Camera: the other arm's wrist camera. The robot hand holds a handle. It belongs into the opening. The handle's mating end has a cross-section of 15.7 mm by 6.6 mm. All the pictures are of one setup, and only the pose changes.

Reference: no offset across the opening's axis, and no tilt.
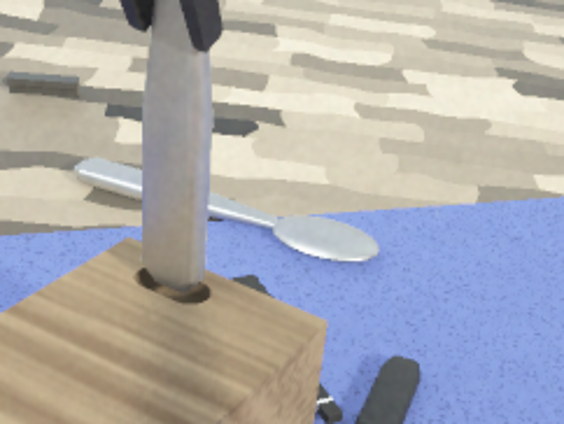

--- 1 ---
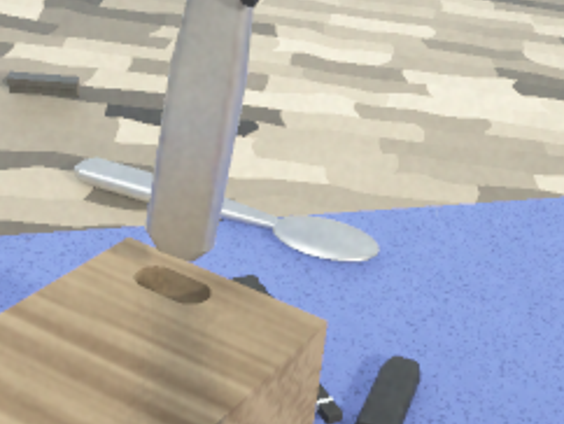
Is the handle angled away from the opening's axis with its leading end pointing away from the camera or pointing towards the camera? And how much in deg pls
2 deg towards
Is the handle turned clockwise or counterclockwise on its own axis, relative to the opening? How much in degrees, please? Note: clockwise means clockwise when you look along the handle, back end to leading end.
13 deg counterclockwise

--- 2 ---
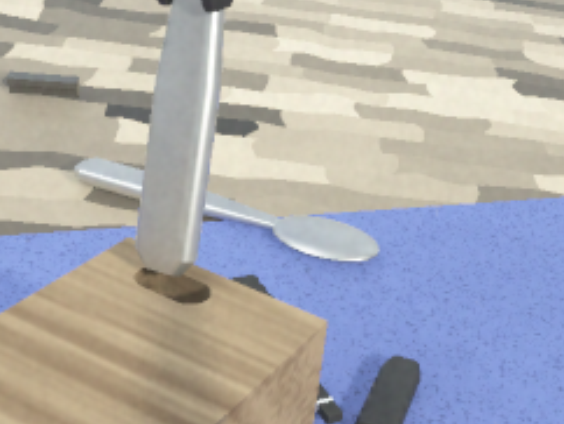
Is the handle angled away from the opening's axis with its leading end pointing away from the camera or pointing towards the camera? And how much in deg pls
20 deg towards
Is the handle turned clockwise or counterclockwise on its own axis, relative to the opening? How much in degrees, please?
1 deg clockwise

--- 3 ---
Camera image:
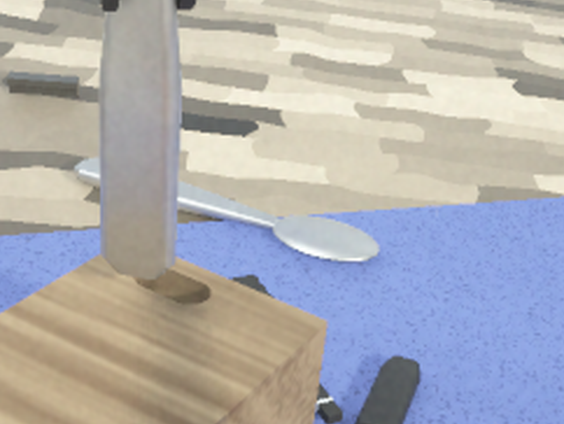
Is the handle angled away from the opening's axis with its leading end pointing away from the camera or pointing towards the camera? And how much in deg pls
0 deg
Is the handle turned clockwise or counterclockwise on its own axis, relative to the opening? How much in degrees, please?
22 deg counterclockwise

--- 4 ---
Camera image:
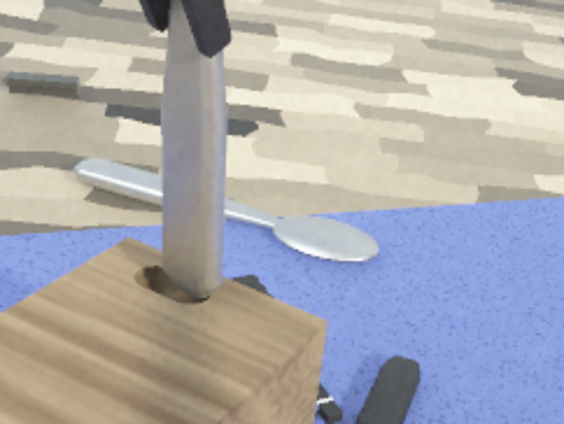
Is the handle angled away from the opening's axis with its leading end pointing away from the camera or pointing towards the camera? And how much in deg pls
1 deg towards
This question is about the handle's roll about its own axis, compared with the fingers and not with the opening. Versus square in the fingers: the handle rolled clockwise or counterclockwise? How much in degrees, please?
6 deg counterclockwise
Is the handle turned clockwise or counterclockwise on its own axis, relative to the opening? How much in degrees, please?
8 deg clockwise
